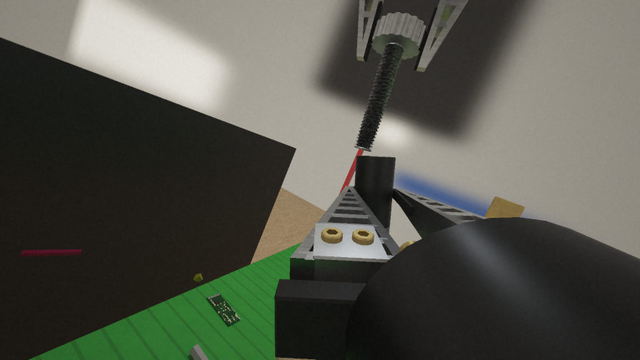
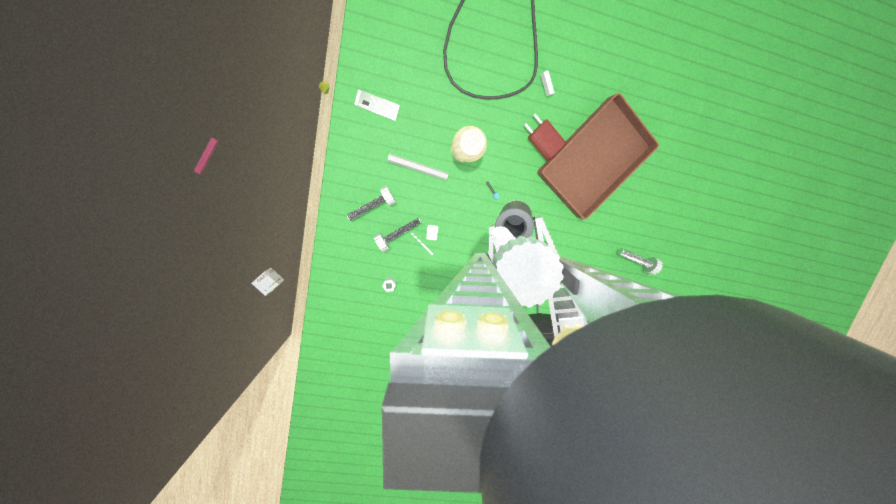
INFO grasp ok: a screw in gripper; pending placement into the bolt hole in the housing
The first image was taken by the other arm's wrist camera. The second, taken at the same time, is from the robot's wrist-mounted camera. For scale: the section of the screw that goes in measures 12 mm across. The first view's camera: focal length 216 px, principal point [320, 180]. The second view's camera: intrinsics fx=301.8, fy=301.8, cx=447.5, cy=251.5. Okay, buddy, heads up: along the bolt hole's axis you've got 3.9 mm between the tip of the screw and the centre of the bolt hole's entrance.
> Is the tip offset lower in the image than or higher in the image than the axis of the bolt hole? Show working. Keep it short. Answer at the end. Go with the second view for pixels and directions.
Tip at [499, 235], bolt hole at [514, 227]
Gap along the axis ≈ 3.9 mm
Pushed straight in, it lands at [500, 234]
Its miss has a component of 7.1 px down in the image
Scale that way ≈ 1.51 px/mm
Offset = 7.1 / 1.51 = 4.7 mm
=> lower
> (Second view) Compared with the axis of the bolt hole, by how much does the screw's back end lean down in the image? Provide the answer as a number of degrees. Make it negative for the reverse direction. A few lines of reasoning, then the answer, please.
Tip at [499, 235]
50 mm back along its center line: [516, 259]
If it were straight, that would be at [491, 257]
The difference has a component of 0.7 px down in the image
At about 1.97 px/mm, that's 0.7 / 1.97 = 0.4 mm
Its back end leans asin(0.4 / 50) = 0° that way
=> 0
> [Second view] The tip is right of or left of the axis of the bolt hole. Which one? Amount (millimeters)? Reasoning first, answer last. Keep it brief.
Tip at [499, 235], bolt hole at [514, 227]
Gap along the axis ≈ 3.9 mm
Pushed straight in, it lands at [500, 234]
Its miss has a component of 13.4 px left
Scale that way ≈ 1.57 px/mm
Offset = 13.4 / 1.57 = 8.5 mm
=> left, 8.5 mm
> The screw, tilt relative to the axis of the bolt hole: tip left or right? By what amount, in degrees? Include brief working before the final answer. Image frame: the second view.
Tip at [499, 235]
50 mm back along its center line: [516, 259]
If it were straight, that would be at [491, 257]
The difference has a component of 24.7 px right
At about 2.09 px/mm, that's 24.7 / 2.09 = 11.8 mm
Its back end leans asin(11.8 / 50) = 14° that way, so its tip points left
=> left, 14°
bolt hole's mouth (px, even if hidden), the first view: [375, 156]
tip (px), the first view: [362, 149]
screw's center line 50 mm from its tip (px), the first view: [388, 68]
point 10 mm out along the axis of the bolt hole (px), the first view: [376, 140]
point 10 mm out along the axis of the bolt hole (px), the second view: [513, 230]
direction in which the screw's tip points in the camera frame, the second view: [0.00, -0.28, 0.96]
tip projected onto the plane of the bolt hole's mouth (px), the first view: [362, 155]
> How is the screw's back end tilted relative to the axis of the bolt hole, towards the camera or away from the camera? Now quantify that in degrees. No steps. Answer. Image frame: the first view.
towards, 1°
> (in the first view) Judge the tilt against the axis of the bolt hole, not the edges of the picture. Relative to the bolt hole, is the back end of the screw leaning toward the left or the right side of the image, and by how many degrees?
Toward the right side, 14 degrees
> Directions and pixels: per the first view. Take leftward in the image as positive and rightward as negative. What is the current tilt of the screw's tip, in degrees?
14°
